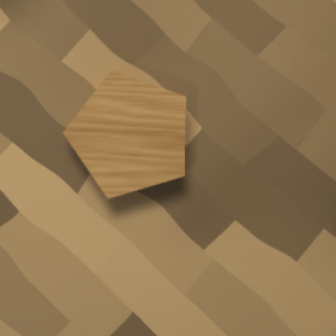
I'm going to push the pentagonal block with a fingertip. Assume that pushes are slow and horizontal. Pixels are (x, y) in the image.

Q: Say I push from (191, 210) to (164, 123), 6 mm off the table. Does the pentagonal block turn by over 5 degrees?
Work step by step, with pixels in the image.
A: In the image, it goes mostly up.
The center of mass is at (129, 135).
The push's line passes right of the center of mass.
Pushing up, right of the center of mass, turns it counterclockwise.
Answer: Yes
